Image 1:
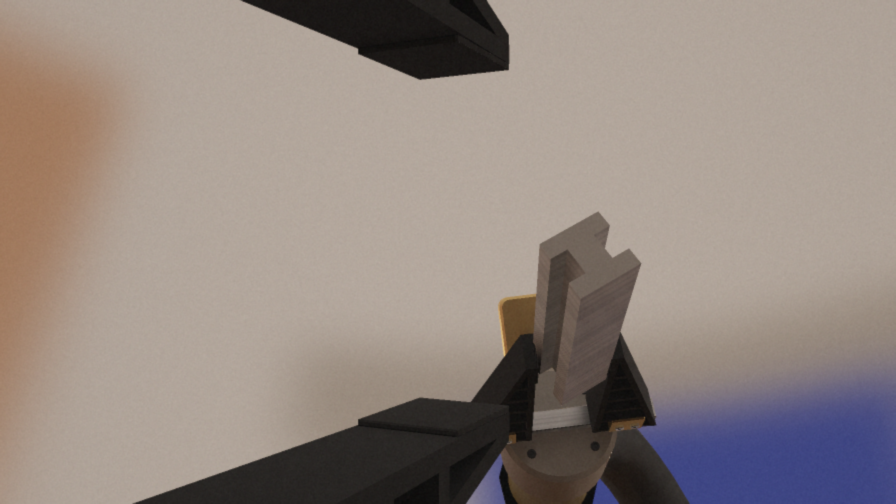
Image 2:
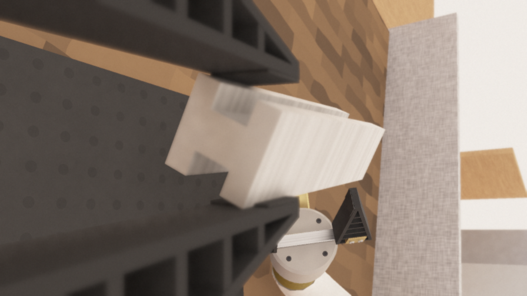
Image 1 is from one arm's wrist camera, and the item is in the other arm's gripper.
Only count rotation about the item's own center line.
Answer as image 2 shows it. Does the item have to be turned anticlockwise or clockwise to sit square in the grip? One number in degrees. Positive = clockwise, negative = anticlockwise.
-24.6

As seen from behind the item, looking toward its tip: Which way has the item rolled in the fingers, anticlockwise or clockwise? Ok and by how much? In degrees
Clockwise, 24.6 degrees

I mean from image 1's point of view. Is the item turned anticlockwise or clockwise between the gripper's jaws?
Anticlockwise

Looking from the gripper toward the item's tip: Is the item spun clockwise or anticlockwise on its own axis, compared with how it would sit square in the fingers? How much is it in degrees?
Clockwise, 24.6 degrees
